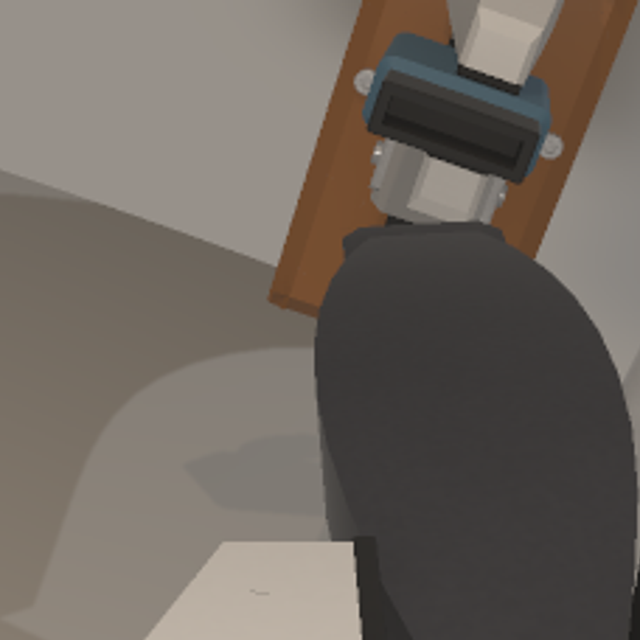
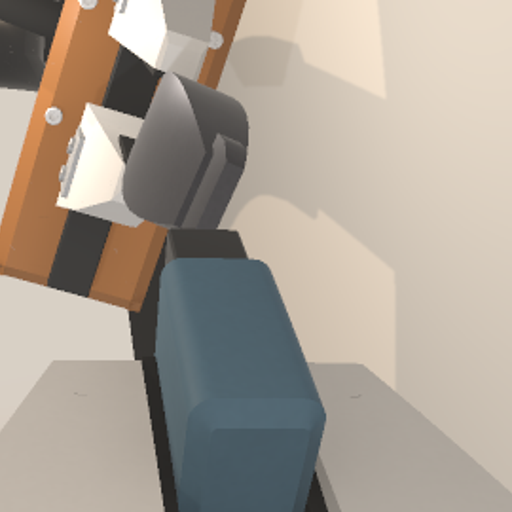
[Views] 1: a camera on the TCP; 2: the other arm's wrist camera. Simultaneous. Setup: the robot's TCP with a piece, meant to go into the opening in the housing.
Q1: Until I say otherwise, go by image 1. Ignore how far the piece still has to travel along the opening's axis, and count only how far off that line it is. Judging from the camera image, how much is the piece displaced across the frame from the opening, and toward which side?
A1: 2.0 mm toward the left
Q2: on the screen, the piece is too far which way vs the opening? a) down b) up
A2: a
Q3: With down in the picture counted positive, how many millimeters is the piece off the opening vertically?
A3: 5.5 mm
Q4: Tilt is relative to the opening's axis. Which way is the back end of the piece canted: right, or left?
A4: It's canted right.
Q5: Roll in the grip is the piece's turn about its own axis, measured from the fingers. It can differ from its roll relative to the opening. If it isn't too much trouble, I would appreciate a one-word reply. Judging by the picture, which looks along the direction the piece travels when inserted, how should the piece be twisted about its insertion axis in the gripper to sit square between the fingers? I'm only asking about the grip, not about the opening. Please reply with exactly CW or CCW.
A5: CW
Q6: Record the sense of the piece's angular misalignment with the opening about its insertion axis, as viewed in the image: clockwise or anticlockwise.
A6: anticlockwise
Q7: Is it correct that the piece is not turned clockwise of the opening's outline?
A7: Yes
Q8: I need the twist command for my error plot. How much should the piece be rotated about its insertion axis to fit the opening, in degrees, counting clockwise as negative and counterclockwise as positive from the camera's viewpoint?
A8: -21°
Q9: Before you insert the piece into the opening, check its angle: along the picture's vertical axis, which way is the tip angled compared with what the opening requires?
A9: Up
